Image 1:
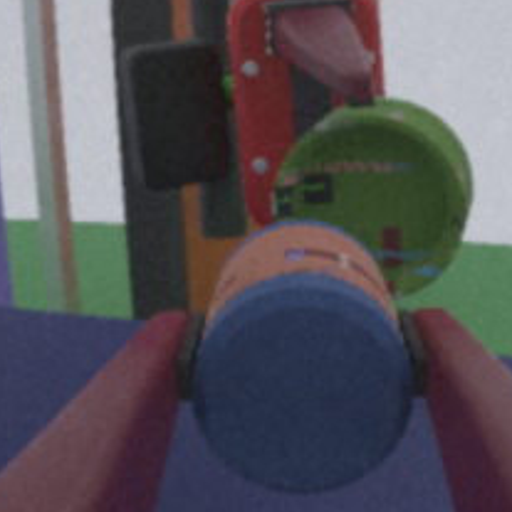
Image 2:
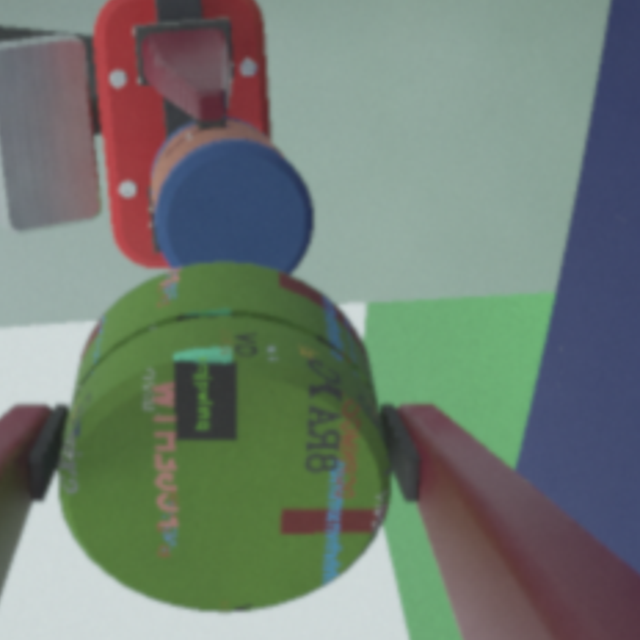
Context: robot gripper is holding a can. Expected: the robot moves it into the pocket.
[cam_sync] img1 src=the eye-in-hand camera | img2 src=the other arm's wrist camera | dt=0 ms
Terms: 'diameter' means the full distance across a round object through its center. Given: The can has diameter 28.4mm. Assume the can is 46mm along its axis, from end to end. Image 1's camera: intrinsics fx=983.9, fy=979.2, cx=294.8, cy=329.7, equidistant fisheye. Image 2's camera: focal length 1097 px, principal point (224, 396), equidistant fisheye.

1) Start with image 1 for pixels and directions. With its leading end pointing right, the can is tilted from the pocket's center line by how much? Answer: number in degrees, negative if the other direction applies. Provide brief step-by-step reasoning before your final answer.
Leading end at (301, 299)
30 mm back along its center line: (302, 357)
If it were straight, that would be at (251, 374)
The difference has a component of 49.6 px right
At about 6.87 px/mm, that's 49.6 / 6.87 = 7.2 mm
Its tail end leans asin(7.2 / 30) = 14° that way, so its leading end points left
Answer: -14
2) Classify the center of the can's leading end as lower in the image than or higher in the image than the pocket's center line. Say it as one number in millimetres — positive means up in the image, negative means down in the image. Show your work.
Leading end at (301, 299), pocket at (367, 210)
Gap along the axis ≈ 46.9 mm
Pushed straight in, it lands at (353, 220)
Its miss has a component of 10.7 px down in the image
Scale that way ≈ 4.48 px/mm
Offset = 10.7 / 4.48 = 2.4 mm
Answer: -2.4
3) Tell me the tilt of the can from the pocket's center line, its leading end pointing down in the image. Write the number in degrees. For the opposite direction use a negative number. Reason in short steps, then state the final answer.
Leading end at (301, 299)
30 mm back along its center line: (302, 357)
If it were straight, that would be at (251, 374)
The difference has a component of 19.5 px up in the image
At about 6.34 px/mm, that's 19.5 / 6.34 = 3.1 mm
Its tail end leans asin(3.1 / 30) = 6° that way, so its leading end points down in the image
Answer: 6
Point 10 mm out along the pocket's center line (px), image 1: (358, 224)
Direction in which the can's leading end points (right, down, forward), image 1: [0.00, -0.30, 0.95]
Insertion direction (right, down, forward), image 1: [0.24, -0.39, 0.89]
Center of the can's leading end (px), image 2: (236, 223)
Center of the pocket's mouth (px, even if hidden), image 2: (224, 392)
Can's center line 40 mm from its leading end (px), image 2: (219, 185)
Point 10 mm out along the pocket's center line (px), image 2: (224, 353)
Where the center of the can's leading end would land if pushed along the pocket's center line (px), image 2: (239, 373)
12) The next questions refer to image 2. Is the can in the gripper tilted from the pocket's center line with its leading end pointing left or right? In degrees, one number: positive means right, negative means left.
5
